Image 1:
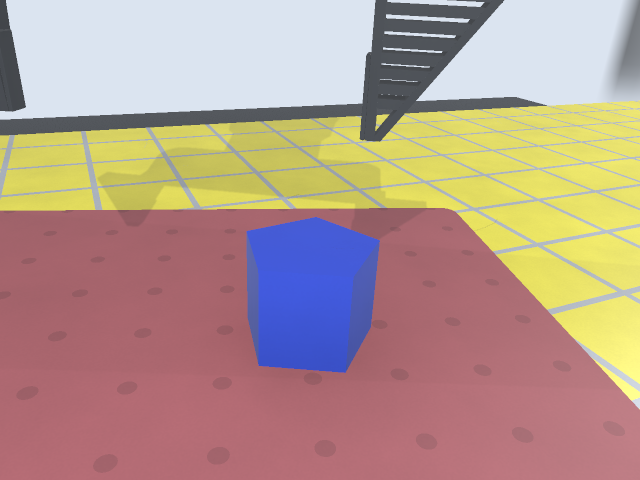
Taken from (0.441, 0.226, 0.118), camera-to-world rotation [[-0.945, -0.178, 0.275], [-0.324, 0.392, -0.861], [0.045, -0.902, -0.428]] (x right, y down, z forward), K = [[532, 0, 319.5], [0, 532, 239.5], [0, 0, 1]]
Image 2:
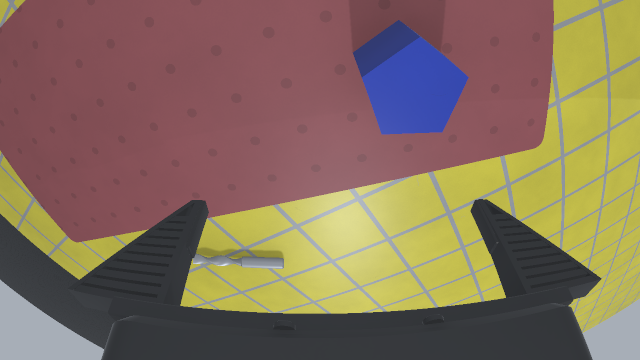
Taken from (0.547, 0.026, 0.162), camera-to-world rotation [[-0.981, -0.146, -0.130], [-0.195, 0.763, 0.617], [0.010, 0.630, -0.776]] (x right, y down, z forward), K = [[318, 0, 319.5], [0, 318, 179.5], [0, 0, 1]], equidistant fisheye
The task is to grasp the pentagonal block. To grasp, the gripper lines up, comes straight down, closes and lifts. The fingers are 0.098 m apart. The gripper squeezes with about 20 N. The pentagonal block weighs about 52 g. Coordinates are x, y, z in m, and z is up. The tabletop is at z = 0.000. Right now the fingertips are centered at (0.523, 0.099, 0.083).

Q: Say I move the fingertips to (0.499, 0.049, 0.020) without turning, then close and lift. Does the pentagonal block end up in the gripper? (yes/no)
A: no

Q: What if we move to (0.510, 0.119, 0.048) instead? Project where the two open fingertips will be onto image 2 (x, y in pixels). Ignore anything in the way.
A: (254, 188) and (451, 188)

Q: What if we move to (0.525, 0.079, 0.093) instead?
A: (190, 181) and (507, 181)

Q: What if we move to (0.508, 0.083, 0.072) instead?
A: (254, 157) and (509, 160)

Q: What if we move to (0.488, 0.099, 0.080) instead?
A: (304, 214) and (531, 209)

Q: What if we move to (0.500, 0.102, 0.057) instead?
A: (277, 176) and (490, 176)

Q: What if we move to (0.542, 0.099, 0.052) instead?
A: (185, 151) and (411, 151)

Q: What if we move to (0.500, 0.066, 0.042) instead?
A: (292, 85) and (509, 97)

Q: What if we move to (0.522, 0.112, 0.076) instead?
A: (216, 216) and (456, 215)
